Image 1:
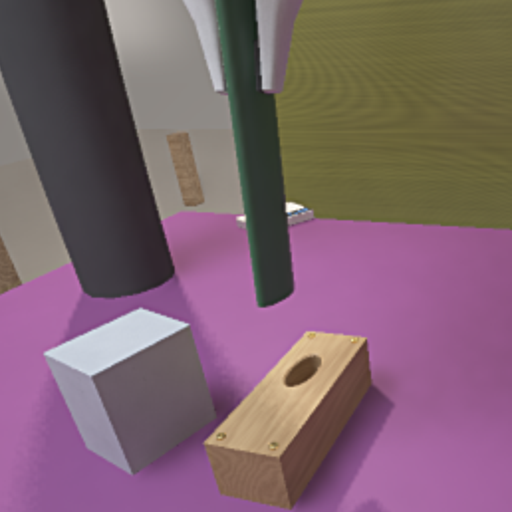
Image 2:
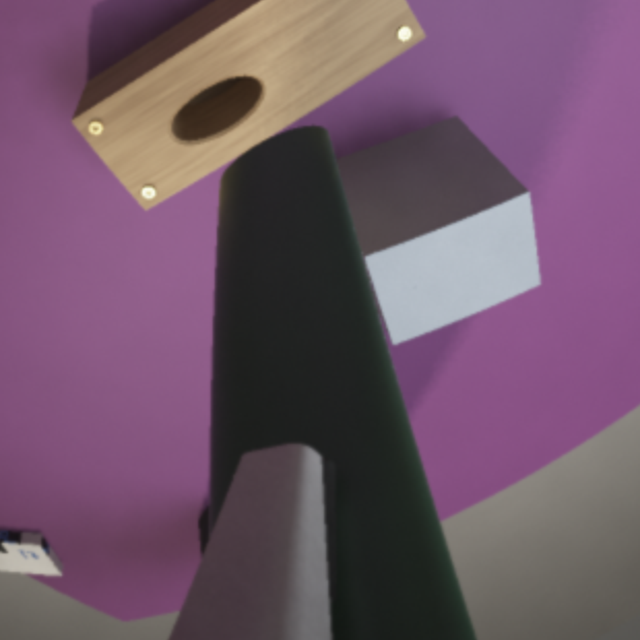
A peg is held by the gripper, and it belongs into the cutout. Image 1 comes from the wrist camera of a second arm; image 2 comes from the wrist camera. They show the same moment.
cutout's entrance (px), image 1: (303, 369)
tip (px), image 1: (276, 296)
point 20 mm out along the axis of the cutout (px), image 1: (297, 336)
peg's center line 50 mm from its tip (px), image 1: (263, 184)
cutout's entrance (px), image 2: (216, 110)
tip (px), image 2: (273, 160)
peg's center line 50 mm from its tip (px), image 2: (288, 312)
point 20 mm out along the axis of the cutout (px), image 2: (219, 140)
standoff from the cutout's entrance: 0.049 m
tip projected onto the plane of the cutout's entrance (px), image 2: (252, 81)
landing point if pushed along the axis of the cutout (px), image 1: (293, 384)
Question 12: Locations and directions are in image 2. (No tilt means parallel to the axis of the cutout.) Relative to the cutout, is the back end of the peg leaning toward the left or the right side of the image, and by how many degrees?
Toward the left side, 4.9 degrees
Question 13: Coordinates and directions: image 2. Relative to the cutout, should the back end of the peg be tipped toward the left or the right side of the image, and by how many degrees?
Toward the right side, 4.9 degrees
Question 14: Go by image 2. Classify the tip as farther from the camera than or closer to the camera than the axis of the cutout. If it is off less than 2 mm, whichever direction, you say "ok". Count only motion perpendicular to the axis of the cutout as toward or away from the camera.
closer
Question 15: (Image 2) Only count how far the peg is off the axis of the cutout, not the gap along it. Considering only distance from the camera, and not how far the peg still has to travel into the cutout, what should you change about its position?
Move it farther from the camera
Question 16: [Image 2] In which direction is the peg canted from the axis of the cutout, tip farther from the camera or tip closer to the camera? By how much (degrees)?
closer, 0.4 degrees
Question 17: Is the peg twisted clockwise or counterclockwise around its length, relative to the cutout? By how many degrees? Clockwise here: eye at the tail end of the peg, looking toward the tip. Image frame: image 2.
clockwise, 0.5 degrees
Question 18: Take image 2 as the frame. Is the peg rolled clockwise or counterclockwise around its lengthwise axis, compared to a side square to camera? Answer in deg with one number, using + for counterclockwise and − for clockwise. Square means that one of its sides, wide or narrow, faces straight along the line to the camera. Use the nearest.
27.6
